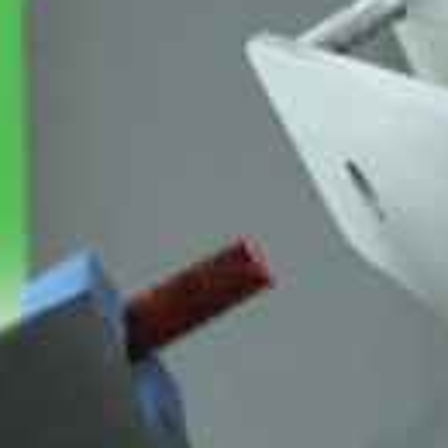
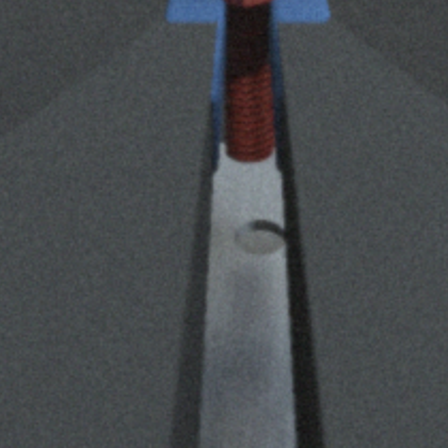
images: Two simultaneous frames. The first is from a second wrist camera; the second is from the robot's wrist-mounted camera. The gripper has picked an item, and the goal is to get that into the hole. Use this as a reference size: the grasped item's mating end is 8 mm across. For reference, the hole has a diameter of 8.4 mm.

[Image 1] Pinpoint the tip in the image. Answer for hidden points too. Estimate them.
(261, 259)
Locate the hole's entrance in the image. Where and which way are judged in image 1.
(365, 191)
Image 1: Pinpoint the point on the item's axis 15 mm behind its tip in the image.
(153, 320)
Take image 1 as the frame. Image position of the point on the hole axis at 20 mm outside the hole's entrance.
(217, 283)
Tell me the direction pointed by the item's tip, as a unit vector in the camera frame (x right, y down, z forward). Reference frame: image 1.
[0.85, -0.48, -0.22]
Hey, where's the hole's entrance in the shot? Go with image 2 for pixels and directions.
(260, 237)
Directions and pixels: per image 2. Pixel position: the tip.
(249, 152)
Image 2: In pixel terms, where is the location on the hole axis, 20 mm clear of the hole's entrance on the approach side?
(260, 134)
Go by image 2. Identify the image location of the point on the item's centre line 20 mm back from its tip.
(248, 33)
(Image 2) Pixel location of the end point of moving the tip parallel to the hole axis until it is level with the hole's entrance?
(249, 221)
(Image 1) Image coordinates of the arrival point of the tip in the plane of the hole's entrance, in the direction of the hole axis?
(361, 197)
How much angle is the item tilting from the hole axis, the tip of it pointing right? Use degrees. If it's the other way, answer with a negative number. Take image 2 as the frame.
0
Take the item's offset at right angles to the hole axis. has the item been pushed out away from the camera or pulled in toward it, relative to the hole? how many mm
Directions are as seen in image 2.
pushed out away from the camera, 3.9 mm
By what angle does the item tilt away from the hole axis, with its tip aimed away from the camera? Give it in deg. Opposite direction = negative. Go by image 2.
-9
